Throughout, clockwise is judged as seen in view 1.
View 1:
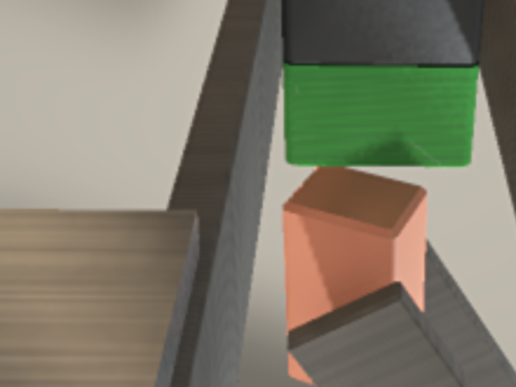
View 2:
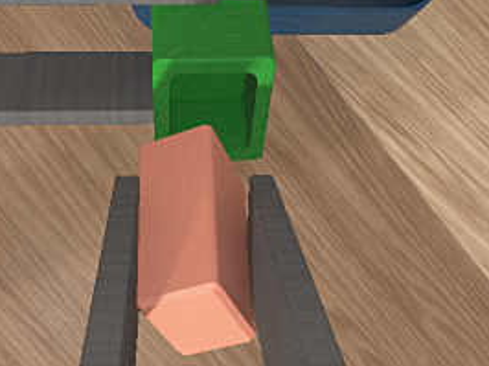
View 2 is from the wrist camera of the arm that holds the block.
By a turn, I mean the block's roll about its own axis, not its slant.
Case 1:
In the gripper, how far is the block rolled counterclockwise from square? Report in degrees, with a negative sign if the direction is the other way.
-25
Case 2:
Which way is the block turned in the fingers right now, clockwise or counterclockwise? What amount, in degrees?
25° clockwise
